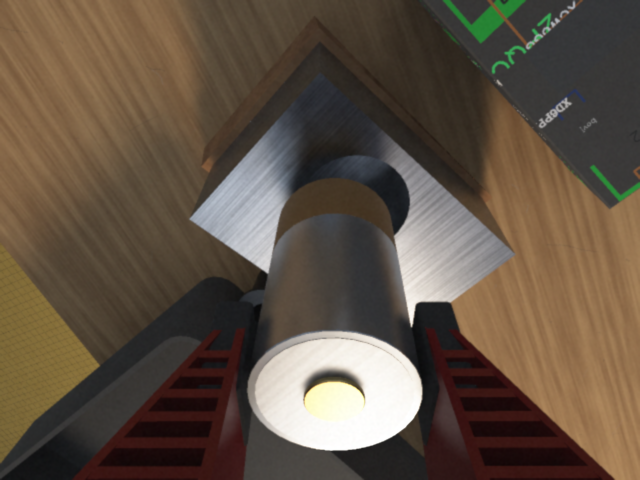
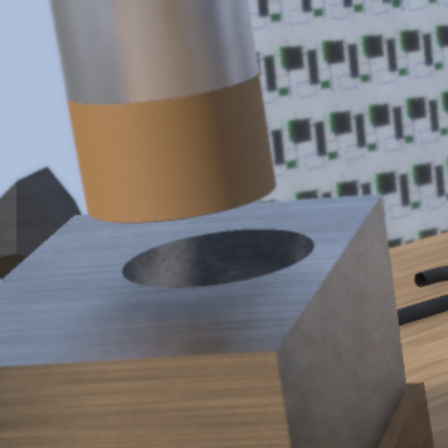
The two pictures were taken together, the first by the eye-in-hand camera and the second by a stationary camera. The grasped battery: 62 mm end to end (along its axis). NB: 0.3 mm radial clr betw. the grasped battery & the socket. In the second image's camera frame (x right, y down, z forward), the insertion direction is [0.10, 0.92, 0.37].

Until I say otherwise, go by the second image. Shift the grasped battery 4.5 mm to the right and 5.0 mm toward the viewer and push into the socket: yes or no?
Yes. It's already straight, so go ahead.
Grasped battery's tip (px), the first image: (334, 228)
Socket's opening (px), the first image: (355, 206)
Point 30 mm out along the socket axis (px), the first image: (362, 264)
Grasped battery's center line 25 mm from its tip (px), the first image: (334, 280)
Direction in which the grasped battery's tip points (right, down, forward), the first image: [0.03, -0.53, 0.84]
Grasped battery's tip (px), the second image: (182, 199)
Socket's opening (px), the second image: (218, 257)
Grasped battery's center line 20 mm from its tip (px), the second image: (163, 85)
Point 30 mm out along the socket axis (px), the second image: (190, 86)
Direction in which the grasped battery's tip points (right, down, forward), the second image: [0.11, 0.93, 0.34]
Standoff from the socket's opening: 9.8 mm
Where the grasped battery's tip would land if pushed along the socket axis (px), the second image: (191, 253)
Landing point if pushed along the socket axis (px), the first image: (333, 212)
